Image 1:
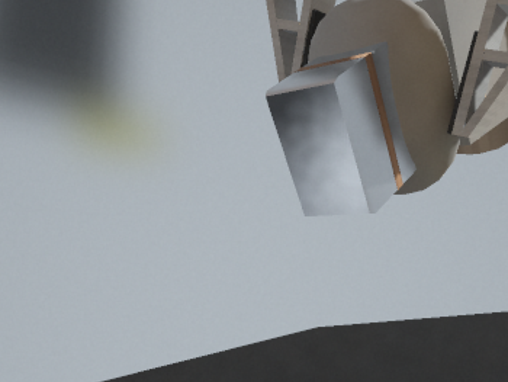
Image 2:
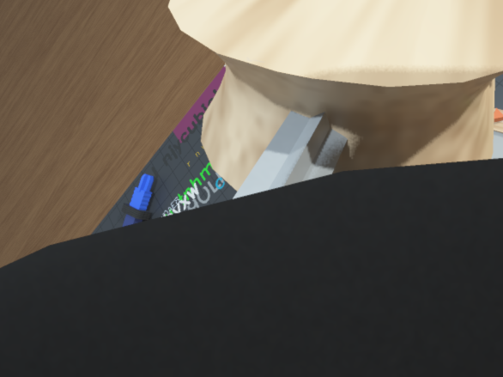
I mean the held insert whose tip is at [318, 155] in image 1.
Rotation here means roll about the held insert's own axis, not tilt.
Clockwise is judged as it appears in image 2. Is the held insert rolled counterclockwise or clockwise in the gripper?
Clockwise
